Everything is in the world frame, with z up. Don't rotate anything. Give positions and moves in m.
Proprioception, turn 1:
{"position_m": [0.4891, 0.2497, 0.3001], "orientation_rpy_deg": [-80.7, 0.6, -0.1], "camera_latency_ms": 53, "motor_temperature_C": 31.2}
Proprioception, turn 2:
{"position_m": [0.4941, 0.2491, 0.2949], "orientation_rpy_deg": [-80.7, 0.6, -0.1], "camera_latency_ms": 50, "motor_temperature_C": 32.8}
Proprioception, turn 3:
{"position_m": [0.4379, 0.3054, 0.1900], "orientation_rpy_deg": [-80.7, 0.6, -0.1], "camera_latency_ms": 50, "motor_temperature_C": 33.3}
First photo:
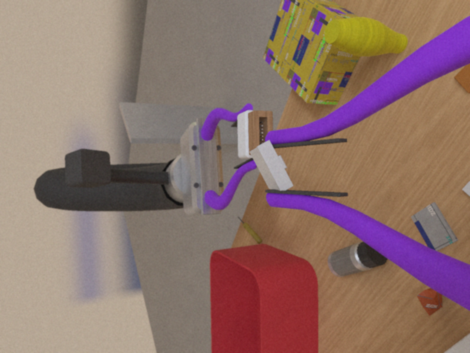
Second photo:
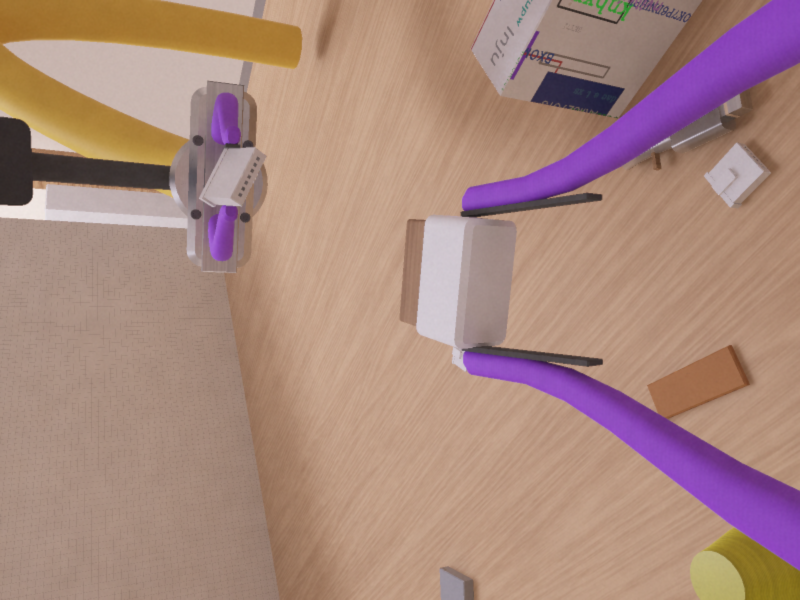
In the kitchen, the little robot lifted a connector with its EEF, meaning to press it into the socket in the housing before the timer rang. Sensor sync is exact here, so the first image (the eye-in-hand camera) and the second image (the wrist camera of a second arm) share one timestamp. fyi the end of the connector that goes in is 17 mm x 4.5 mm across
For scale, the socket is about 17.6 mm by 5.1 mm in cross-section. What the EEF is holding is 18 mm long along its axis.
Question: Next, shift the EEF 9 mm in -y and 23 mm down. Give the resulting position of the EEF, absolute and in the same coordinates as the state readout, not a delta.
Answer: [0.4379, 0.2964, 0.1670]
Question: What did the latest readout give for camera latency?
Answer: 50 ms
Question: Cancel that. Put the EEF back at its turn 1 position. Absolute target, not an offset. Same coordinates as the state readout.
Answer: [0.4891, 0.2497, 0.3001]
